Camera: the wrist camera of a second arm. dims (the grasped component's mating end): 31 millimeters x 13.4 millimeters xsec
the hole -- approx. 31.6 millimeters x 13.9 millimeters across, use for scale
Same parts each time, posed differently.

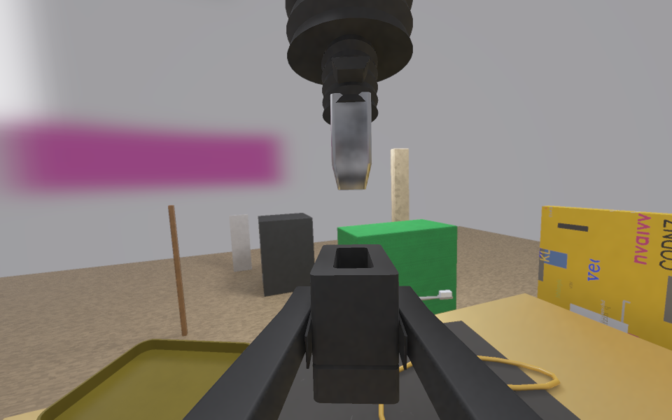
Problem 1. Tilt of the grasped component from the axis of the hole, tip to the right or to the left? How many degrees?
0°
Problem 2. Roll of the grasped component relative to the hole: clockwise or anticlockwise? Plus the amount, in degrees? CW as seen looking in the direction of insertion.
0°
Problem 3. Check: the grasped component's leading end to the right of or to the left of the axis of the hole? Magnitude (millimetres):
0.0 mm
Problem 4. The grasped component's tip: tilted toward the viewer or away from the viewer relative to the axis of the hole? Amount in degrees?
0°
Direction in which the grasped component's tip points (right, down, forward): [0.02, 1.00, 0.07]
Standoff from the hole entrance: 26.3 mm

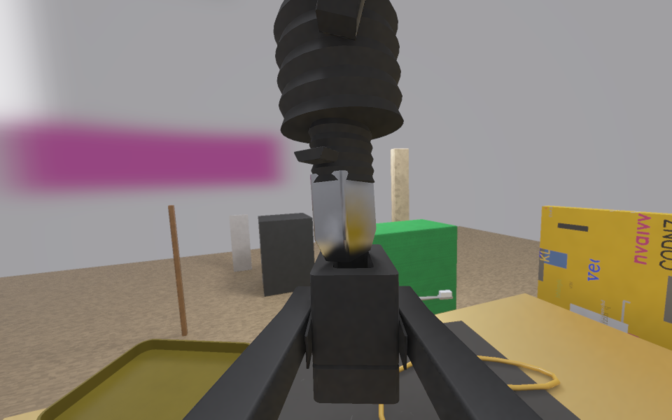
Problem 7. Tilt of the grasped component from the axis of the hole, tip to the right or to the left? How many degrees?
Right, 3°
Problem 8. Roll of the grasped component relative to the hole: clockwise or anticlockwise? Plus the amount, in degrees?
Clockwise, 25°
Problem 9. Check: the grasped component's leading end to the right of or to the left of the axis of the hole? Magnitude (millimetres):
Left, 1.1 mm
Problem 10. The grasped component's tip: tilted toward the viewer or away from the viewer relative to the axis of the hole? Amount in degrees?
Toward, 2°
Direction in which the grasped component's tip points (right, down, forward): [0.06, 1.00, 0.03]
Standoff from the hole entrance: 1.0 mm

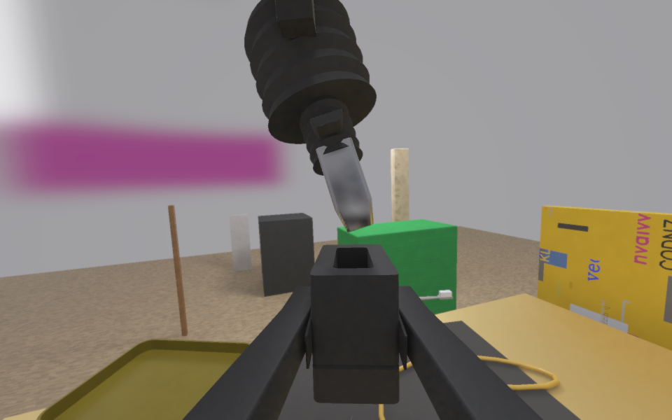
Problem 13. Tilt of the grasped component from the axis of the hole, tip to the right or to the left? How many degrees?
Right, 17°
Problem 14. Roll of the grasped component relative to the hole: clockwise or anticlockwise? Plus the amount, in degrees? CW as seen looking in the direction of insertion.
Anticlockwise, 1°
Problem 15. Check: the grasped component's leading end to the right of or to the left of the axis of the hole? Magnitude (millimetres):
Right, 3.0 mm
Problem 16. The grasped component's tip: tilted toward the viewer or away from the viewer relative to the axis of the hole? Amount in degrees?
Toward, 9°
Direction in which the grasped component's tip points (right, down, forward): [0.30, 0.95, -0.11]
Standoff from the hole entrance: 11.0 mm

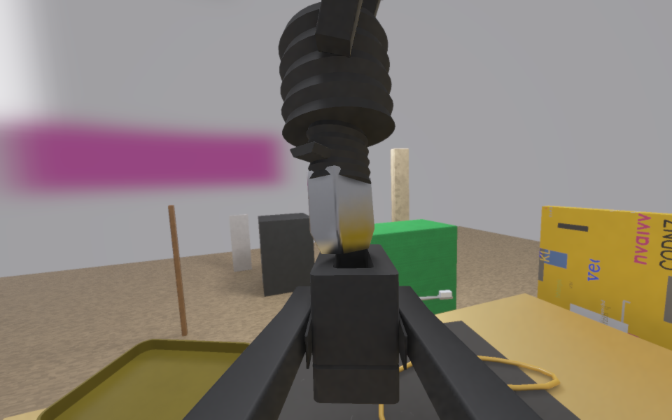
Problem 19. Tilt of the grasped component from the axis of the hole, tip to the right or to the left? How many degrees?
Right, 3°
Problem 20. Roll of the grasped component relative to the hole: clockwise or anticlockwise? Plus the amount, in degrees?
Clockwise, 30°
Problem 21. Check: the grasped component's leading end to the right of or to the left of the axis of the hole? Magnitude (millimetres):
Left, 2.4 mm
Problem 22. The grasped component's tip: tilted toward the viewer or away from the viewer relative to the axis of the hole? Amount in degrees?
Toward, 9°
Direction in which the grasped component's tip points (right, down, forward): [0.06, 0.99, -0.09]
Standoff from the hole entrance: 1.9 mm

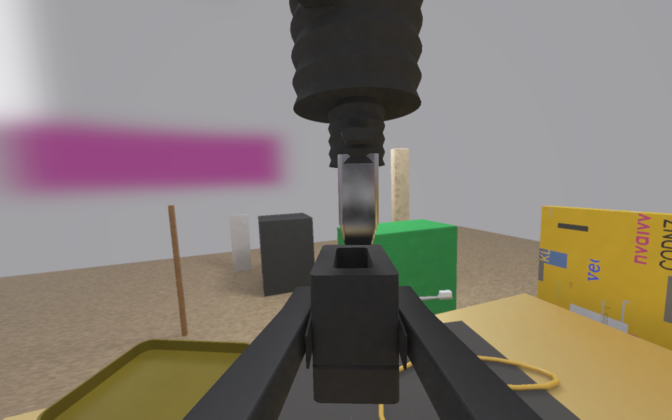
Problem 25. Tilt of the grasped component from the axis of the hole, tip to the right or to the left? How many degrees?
0°
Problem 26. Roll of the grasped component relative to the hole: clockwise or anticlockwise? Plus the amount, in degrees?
0°
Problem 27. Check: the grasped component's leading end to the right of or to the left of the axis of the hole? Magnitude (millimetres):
Right, 2.0 mm
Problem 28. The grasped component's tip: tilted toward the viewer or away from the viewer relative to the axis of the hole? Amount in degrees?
Away, 3°
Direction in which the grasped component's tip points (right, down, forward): [0.02, 0.99, 0.12]
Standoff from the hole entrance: 7.4 mm

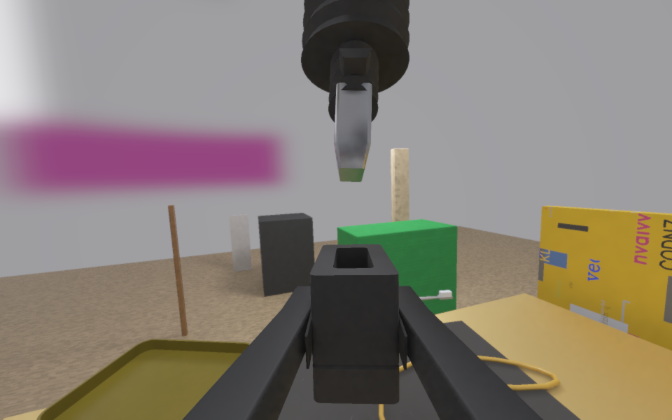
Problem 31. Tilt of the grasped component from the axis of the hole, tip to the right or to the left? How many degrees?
Left, 3°
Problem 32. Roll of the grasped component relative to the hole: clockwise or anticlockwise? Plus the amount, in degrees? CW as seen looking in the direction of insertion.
0°
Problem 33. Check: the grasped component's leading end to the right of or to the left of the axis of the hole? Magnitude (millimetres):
0.0 mm
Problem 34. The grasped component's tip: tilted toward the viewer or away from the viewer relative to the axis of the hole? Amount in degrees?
Toward, 10°
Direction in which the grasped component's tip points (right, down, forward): [-0.04, 0.99, -0.11]
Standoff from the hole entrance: 32.2 mm
